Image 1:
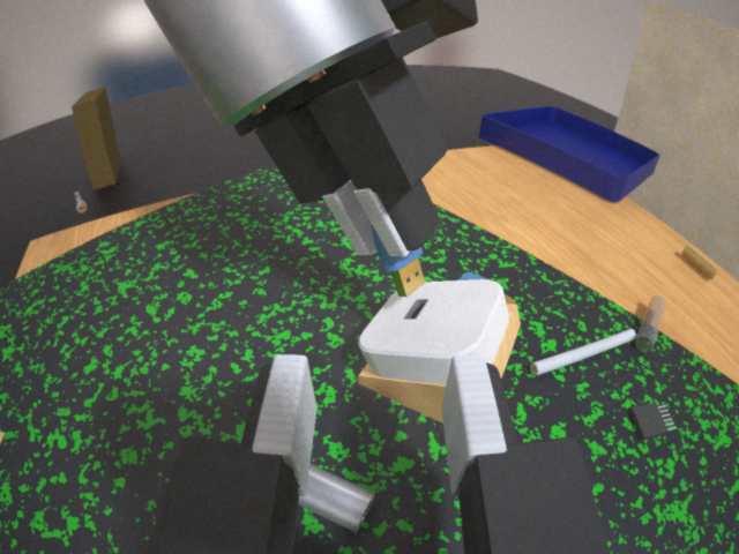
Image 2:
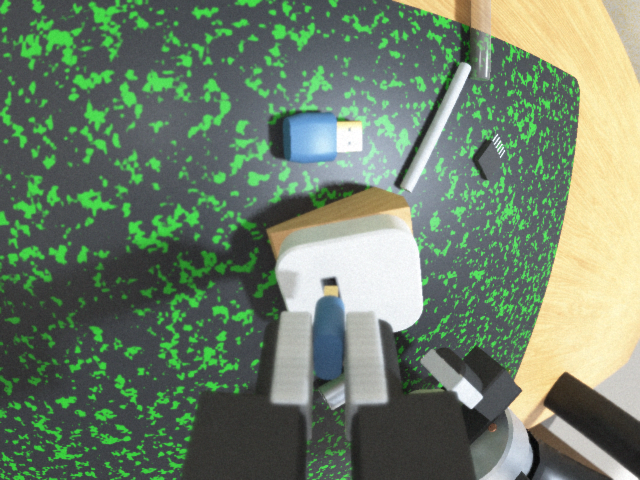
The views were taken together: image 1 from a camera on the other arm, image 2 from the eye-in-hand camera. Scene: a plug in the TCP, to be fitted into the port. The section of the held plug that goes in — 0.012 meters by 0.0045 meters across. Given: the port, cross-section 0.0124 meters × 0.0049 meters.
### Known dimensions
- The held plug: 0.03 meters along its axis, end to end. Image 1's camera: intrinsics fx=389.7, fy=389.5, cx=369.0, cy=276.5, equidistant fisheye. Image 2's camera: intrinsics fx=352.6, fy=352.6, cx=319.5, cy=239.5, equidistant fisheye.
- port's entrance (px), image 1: [416, 309]
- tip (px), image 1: [412, 289]
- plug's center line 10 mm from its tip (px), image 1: [405, 266]
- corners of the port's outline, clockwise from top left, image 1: [417, 300], [427, 299], [415, 318], [404, 318]
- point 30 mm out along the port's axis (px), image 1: [390, 242]
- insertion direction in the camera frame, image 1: [0.36, 0.84, 0.41]
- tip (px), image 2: [331, 301]
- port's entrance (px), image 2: [331, 292]
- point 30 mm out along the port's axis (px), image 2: [332, 351]
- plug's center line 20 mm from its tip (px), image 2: [329, 335]
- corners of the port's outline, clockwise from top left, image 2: [321, 279], [335, 277], [341, 304], [328, 306]
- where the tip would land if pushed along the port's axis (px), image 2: [330, 288]
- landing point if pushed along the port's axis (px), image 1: [418, 306]
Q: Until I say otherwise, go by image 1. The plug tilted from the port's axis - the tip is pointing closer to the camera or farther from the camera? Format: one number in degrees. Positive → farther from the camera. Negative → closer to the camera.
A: -6
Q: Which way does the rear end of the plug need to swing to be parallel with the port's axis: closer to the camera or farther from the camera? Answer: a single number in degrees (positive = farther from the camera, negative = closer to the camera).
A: -6
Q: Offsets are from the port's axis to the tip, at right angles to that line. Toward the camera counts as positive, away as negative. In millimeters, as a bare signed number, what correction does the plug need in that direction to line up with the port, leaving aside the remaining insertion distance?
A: 1.5
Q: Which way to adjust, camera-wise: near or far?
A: Near.
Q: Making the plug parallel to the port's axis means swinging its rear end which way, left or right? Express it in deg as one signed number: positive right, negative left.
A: -4
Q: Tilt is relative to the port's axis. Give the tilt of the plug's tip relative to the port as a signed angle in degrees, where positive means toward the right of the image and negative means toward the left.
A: -4°
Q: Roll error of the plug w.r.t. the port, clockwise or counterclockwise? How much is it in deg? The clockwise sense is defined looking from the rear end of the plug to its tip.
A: 12° clockwise
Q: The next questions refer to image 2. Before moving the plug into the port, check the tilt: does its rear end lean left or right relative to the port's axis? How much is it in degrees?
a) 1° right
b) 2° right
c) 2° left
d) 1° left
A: c
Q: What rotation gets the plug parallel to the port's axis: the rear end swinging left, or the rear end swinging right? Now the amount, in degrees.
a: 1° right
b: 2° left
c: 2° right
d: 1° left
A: c
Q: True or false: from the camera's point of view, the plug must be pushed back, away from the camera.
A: True
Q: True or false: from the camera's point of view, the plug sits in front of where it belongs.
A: True
